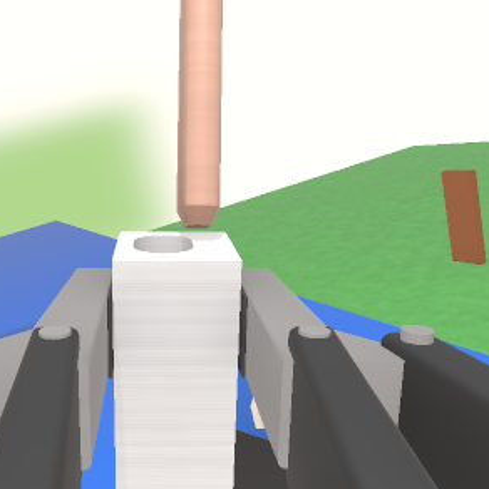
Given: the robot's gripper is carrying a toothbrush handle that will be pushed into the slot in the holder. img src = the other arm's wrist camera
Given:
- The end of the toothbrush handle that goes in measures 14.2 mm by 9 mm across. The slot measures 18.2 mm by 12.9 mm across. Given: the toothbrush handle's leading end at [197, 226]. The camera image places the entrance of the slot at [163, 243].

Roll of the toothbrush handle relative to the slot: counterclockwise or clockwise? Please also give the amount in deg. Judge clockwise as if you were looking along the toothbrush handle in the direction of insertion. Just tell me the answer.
7° counterclockwise

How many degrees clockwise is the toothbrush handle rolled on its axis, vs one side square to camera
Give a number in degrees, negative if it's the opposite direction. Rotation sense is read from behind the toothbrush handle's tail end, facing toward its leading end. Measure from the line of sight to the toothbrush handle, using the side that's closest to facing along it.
-11

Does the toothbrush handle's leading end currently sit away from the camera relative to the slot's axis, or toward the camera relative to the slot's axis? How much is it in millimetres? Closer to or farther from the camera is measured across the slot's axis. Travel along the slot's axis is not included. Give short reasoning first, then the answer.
Leading end at [197, 226], slot at [163, 243]
Gap along the axis ≈ 2.5 mm
Pushed straight in, it lands at [197, 237]
Its miss has a component of 6.5 px away from the camera
Scale that way ≈ 0.95 px/mm
Offset = 6.5 / 0.95 = 6.8 mm
=> 6.8 mm away

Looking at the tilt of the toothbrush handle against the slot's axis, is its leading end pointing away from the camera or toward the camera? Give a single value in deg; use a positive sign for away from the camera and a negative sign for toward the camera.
-17
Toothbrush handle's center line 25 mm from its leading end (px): [199, 118]
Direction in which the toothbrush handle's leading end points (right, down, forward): [-0.02, 1.00, -0.05]
